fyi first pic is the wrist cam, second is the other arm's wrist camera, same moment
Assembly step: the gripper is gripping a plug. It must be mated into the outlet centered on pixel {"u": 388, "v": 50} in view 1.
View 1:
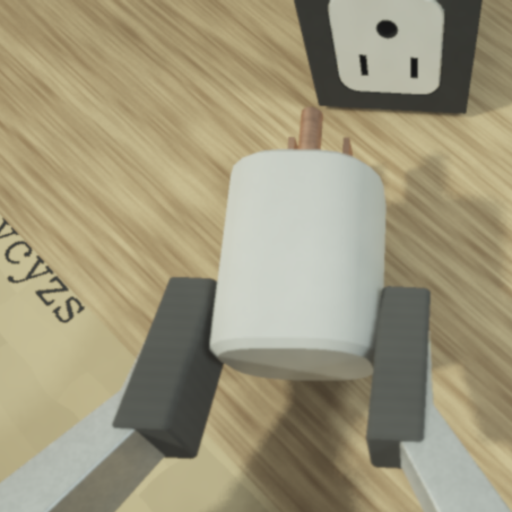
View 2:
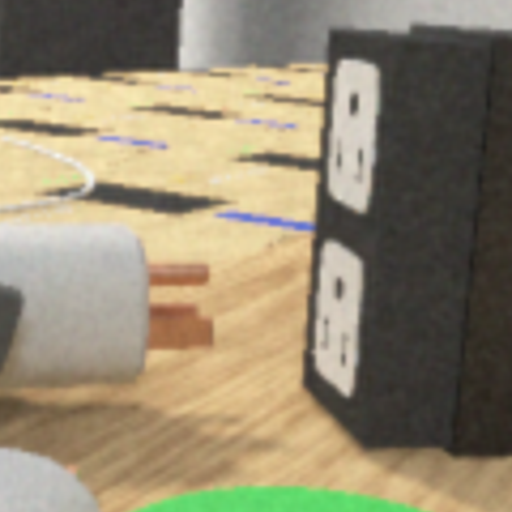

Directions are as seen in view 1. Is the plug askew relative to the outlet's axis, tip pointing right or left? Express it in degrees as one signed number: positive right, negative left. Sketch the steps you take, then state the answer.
Tip at (317, 130)
50 mm back along its center line: (302, 340)
If it were straight, that would be at (291, 339)
The difference has a component of 11.0 px right
At about 5.11 px/mm, that's 11.0 / 5.11 = 2.2 mm
Its rear end leans asin(2.2 / 50) = 3° that way, so its tip points left
Final answer: -3
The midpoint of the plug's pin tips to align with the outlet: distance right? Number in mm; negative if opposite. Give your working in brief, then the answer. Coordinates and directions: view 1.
Tip at (317, 130), outlet at (388, 50)
Gap along the axis ≈ 24.0 mm
Pushed straight in, it lands at (328, 47)
Its miss has a component of 60.3 px left
Scale that way ≈ 4.21 px/mm
Offset = 60.3 / 4.21 = 14.3 mm
Final answer: +14.3
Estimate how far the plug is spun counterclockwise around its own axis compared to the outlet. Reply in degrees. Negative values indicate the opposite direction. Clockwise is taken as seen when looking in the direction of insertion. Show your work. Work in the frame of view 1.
Across its tip, its midline runs from (286, 130) to (348, 130)
Matched to the outlet, that would run from (286, 129) to (348, 130)
So it's rolled about 1° counterclockwise
Final answer: +1
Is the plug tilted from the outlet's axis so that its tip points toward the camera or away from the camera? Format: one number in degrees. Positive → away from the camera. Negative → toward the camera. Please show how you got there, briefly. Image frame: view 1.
If it were straight, the plug would be seen about 53° from end-on
It's seen about 53° from end-on
Its rear end leans 53 - 53 = 0°
Final answer: 0
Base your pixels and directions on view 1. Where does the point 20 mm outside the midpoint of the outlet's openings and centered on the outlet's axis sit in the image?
(382, 118)
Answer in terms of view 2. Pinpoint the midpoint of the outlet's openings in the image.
(336, 317)
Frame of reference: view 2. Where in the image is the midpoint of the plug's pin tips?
(205, 301)
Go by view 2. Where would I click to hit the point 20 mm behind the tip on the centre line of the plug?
(110, 303)
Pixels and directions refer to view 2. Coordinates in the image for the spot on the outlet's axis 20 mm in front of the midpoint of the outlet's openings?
(241, 316)
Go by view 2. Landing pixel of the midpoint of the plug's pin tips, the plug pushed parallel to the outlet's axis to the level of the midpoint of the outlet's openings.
(315, 301)
